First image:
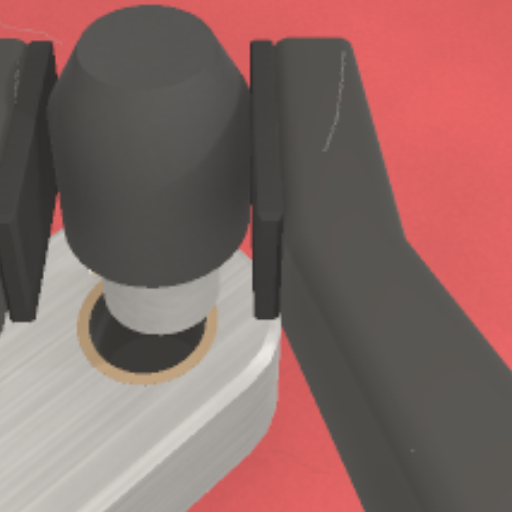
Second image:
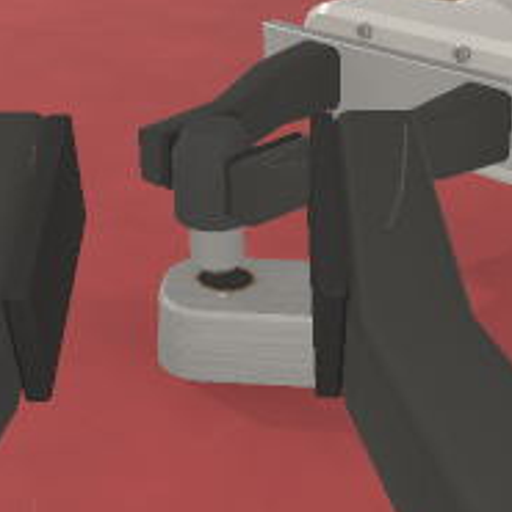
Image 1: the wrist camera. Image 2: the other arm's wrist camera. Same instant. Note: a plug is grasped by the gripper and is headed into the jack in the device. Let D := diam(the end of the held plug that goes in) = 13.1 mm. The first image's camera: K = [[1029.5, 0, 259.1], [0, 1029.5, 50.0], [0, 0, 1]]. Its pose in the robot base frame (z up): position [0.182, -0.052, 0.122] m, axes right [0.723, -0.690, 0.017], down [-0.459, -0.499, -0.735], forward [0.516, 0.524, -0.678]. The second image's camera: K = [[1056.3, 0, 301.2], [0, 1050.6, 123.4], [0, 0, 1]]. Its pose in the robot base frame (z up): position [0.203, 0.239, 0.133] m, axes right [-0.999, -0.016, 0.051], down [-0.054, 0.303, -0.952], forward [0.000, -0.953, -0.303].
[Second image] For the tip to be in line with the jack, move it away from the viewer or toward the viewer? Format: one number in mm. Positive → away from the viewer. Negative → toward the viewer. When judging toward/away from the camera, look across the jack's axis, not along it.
-0.7
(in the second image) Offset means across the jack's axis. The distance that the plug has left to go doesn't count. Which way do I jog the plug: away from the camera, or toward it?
toward
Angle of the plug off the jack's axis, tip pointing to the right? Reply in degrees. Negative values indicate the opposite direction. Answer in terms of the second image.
+3.2
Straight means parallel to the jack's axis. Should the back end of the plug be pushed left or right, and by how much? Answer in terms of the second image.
Right, 3.2°
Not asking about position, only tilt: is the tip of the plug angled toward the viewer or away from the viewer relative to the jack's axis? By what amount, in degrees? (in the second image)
Away, 3.0°
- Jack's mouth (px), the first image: (147, 320)
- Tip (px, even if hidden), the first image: (162, 297)
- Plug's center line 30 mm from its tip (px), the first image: (149, 100)
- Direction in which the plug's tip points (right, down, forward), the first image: [-0.02, 0.79, 0.62]
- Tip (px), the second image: (218, 264)
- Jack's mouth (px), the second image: (225, 277)
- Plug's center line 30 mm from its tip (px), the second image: (214, 151)
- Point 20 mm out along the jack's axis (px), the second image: (228, 202)
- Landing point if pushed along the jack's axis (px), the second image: (217, 276)
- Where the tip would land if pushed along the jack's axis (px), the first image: (164, 313)
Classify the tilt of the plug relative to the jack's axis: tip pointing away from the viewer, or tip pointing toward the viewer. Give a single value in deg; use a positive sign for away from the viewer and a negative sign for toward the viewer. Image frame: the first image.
-4.4
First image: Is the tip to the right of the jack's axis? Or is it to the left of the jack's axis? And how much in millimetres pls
Right, 2.0 mm
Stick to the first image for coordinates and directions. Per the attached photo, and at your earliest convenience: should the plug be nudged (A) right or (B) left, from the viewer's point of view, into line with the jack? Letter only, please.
B
